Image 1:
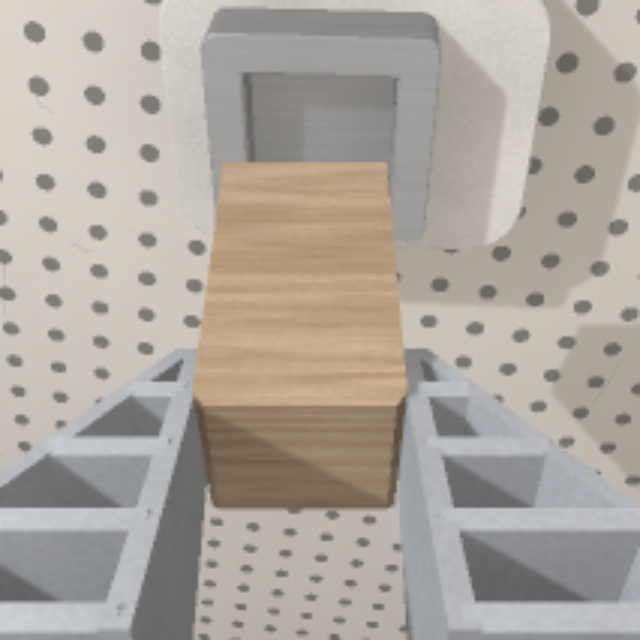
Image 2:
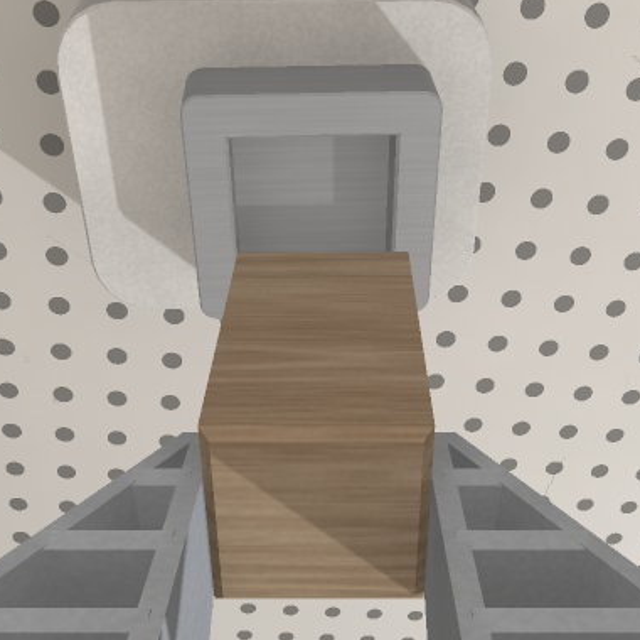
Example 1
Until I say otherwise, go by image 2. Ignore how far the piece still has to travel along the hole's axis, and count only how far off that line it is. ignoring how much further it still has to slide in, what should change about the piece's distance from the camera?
make it closer
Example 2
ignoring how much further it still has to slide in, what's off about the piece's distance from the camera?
it's too far
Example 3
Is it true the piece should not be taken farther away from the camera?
Yes
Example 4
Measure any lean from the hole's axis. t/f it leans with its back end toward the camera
true
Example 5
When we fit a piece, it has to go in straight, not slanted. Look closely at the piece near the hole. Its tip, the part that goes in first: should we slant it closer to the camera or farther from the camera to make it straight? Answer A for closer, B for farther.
A
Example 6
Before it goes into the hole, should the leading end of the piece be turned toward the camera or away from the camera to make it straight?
toward
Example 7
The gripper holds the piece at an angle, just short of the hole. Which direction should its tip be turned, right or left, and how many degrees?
Left, 3 degrees
